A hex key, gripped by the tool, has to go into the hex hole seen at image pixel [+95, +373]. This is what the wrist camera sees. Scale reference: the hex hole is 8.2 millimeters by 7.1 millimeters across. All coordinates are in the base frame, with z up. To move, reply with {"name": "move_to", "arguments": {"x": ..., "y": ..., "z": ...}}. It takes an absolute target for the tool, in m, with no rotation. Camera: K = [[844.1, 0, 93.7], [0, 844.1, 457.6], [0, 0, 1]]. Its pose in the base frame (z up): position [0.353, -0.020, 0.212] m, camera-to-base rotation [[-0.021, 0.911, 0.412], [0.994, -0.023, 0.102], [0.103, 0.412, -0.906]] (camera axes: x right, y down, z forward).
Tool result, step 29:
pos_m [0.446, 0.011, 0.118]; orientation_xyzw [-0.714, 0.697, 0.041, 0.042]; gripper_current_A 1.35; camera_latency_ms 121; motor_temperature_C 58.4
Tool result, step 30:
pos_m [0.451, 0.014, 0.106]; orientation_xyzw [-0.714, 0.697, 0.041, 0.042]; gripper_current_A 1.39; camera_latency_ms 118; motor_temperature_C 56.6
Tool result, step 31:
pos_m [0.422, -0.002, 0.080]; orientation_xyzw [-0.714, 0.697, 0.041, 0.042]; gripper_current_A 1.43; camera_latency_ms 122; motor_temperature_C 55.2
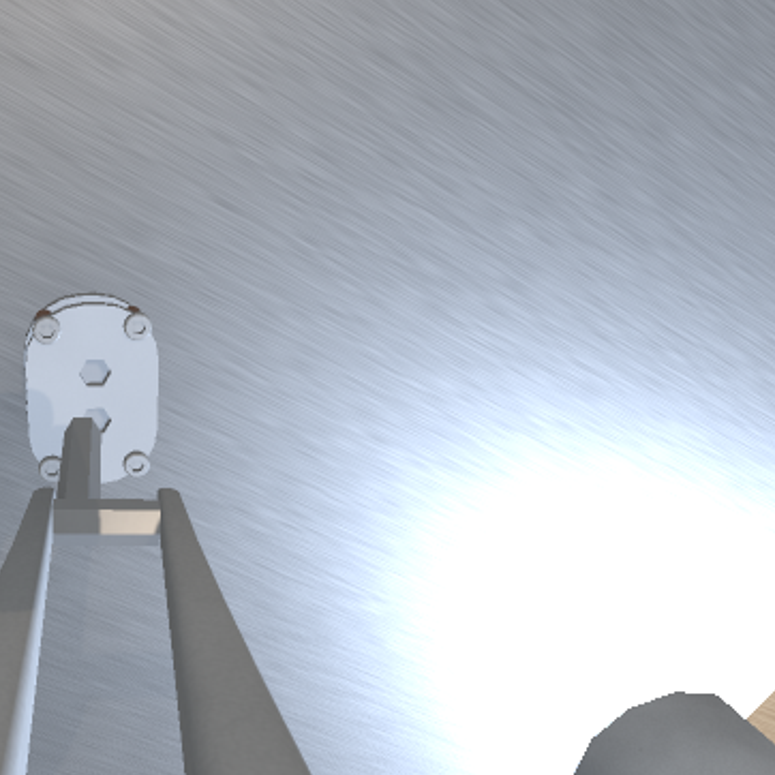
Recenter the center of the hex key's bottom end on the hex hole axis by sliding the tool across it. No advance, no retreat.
{"name": "move_to", "arguments": {"x": 0.420, "y": 0.004, "z": 0.080}}
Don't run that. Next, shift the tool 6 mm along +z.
{"name": "move_to", "arguments": {"x": 0.422, "y": -0.002, "z": 0.086}}
